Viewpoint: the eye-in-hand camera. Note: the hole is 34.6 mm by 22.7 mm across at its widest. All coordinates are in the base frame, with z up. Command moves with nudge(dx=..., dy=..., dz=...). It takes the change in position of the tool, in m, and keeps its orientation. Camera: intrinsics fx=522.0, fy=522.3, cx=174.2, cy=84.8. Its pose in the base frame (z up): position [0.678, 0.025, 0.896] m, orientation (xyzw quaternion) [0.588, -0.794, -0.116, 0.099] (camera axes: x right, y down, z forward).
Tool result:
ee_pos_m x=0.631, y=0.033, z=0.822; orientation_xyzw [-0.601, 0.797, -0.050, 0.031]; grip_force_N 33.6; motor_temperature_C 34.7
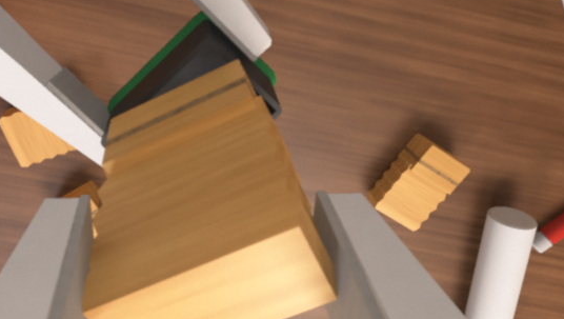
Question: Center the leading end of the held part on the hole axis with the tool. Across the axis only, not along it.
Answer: nudge(dx=-0.002, dy=0.001, dz=0.000)
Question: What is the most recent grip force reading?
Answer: 33.6 N
